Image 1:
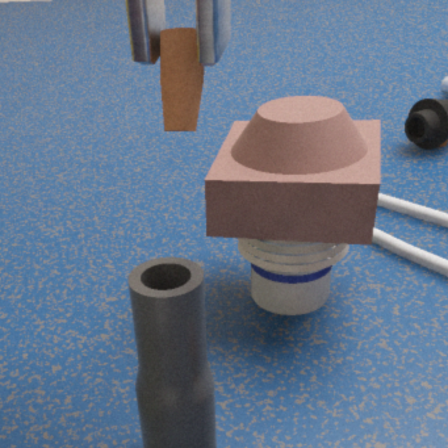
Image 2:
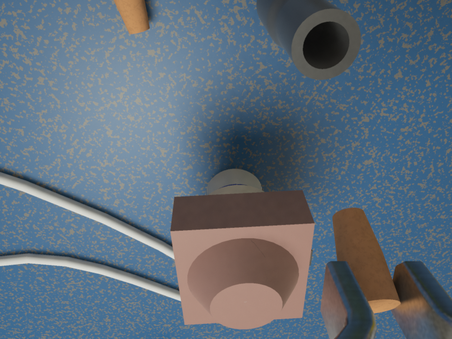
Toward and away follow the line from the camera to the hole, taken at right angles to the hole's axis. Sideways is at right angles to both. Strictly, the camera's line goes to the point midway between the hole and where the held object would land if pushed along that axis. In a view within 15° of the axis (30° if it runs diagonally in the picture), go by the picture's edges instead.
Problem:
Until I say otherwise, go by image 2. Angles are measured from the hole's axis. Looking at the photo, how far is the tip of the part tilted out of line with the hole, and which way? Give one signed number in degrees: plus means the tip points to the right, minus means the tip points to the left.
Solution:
12°

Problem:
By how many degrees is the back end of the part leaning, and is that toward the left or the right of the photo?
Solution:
12°, toward the left.

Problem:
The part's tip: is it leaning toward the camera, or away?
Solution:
toward

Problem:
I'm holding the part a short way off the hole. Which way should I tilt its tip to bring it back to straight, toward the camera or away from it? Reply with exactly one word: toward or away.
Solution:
away

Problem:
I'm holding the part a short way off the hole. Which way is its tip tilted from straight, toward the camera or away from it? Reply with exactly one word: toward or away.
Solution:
toward

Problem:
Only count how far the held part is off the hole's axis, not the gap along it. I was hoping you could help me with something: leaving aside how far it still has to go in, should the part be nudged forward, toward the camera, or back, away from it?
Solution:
forward
